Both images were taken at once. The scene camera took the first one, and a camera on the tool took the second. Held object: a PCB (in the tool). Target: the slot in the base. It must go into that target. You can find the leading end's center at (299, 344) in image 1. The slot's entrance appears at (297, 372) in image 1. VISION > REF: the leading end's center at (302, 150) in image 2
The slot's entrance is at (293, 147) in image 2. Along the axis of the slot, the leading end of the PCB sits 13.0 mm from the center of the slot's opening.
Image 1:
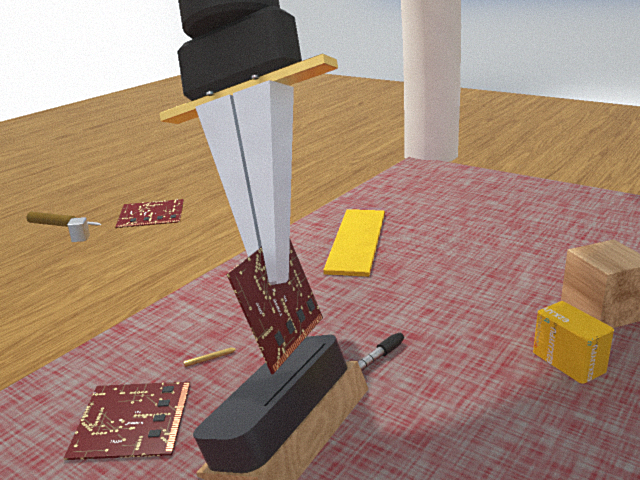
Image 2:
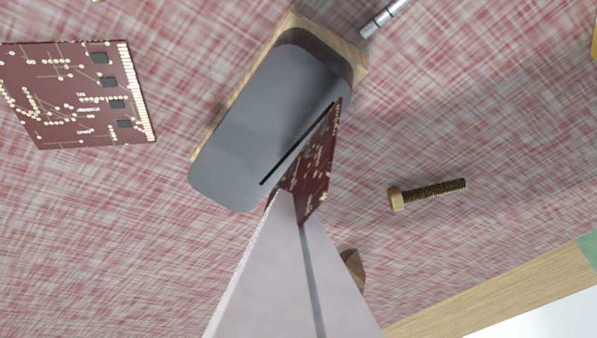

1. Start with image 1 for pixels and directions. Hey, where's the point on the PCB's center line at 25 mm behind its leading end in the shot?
(283, 307)
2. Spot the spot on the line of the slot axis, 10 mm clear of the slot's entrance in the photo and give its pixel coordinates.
(290, 357)
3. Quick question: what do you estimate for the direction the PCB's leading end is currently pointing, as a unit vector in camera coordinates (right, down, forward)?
[0.37, 0.90, 0.22]
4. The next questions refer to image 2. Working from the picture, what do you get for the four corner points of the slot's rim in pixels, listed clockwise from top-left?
(331, 102), (335, 104), (262, 185), (259, 183)
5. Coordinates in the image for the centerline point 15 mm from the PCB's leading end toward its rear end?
(297, 169)
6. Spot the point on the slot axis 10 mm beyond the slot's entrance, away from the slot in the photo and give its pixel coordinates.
(290, 159)
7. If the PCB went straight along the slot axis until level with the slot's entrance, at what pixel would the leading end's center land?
(306, 135)
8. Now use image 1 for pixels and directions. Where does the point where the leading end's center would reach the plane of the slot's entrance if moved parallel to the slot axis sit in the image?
(306, 363)
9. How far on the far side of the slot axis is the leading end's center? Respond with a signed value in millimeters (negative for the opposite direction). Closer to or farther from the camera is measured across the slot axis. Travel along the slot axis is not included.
+7
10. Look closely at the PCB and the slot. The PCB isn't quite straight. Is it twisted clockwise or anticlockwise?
anticlockwise
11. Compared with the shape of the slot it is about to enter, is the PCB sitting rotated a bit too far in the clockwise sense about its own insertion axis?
No
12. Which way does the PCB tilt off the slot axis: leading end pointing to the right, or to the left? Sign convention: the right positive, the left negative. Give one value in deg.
+1
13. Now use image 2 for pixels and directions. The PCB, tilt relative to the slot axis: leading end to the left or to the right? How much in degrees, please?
1 deg right
